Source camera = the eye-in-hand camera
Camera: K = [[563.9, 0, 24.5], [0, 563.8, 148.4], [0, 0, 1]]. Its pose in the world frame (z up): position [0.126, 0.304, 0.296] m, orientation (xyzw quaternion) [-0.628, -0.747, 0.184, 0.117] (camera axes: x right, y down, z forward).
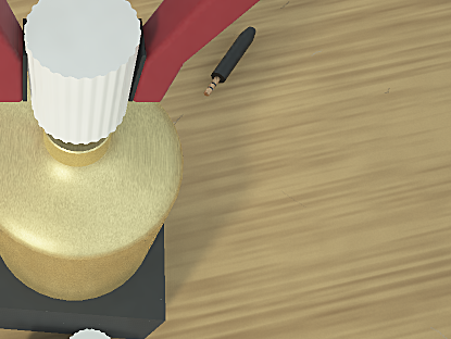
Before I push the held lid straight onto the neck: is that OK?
Yes. It's lined up and straight, so guide it straight on.
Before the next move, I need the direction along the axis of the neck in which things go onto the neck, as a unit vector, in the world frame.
[0.00, 0.00, -1.00]
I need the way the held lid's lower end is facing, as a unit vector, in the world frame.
[0.00, 0.01, -1.00]
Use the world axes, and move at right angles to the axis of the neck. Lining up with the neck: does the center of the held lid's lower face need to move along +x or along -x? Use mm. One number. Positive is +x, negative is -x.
0.1
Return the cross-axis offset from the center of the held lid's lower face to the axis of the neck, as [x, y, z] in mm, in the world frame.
[0.1, 0.0, 0.0]
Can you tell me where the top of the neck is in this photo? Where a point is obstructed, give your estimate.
(77, 121)
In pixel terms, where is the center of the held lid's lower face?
(79, 101)
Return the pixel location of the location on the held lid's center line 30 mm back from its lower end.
(82, 32)
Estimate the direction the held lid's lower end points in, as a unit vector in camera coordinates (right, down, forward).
[0.07, 0.42, 0.90]
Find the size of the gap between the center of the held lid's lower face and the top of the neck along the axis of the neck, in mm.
10.5 mm
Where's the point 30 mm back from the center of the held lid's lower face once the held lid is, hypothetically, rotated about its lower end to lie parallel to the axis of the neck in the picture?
(83, 32)
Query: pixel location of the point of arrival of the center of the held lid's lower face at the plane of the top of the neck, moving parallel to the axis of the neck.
(77, 120)
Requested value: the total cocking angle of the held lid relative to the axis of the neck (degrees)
0°
